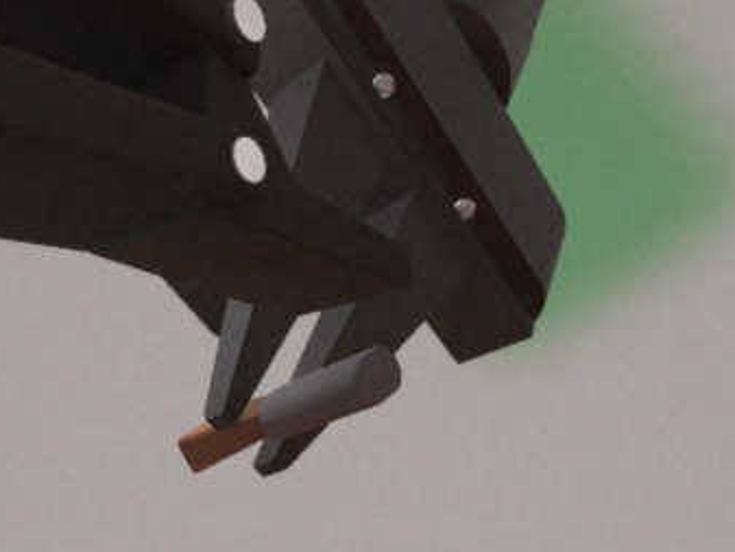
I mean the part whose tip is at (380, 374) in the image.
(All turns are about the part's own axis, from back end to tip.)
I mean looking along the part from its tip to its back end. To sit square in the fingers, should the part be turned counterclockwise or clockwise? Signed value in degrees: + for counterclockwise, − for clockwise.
22
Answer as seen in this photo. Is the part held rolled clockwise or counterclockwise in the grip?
clockwise
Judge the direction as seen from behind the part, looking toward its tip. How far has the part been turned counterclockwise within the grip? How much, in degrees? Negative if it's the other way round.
22
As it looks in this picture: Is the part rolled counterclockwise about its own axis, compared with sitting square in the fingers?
no
